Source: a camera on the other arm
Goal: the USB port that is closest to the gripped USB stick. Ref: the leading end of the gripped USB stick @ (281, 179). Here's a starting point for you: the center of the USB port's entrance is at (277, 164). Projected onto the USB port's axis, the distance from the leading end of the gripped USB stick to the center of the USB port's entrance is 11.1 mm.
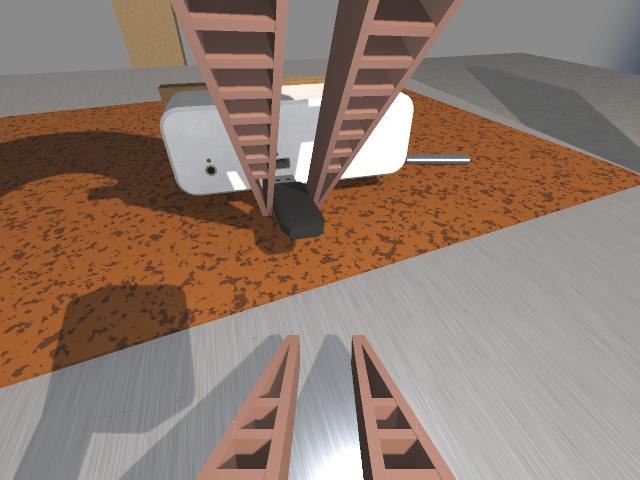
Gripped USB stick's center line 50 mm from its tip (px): (305, 230)
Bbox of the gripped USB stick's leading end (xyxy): [269, 174, 292, 184]
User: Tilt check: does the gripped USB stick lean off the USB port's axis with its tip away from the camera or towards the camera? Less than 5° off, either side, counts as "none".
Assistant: none
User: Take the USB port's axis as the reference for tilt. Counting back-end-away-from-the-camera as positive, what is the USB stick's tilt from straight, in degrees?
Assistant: -2 degrees
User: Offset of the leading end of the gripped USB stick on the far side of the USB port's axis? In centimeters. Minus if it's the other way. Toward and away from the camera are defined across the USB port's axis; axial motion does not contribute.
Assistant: 0.36
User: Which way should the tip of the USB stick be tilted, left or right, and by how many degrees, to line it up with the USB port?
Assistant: Right, 4 degrees
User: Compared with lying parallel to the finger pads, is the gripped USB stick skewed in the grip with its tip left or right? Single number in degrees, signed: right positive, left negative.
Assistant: 0
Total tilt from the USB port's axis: 4°
